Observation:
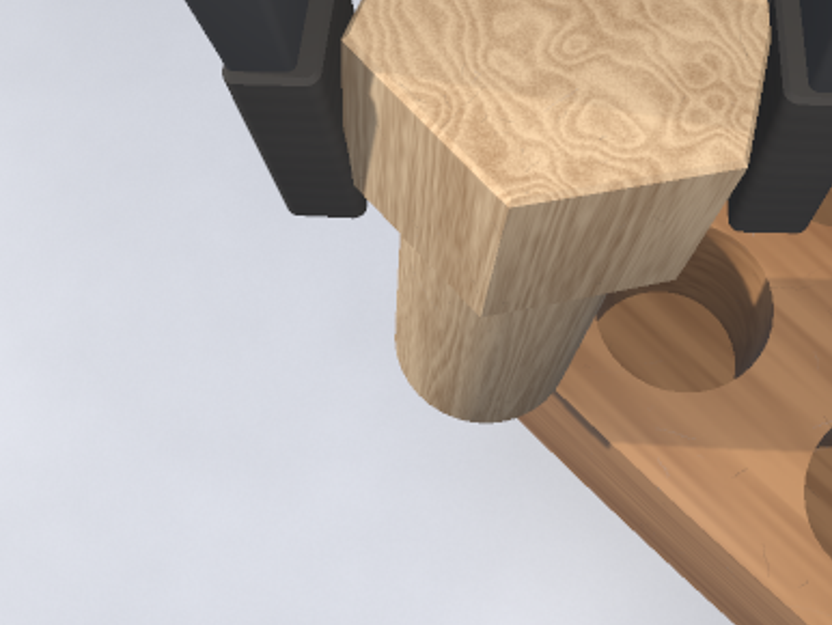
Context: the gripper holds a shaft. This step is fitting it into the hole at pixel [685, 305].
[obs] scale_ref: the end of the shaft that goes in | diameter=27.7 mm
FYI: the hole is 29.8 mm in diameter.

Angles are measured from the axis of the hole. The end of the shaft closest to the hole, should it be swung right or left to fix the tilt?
It should be swung right.
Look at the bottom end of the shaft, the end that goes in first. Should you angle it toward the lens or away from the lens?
away
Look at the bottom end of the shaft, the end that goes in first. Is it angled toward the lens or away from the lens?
toward
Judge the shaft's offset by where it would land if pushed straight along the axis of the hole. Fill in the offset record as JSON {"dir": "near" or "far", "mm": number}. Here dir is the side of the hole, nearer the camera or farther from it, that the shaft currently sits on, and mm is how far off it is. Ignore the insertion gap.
{"dir": "near", "mm": 12.2}
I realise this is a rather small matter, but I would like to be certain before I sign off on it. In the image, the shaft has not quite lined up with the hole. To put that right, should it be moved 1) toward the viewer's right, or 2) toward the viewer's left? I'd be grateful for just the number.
1
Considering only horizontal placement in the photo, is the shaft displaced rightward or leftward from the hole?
It's displaced leftward.
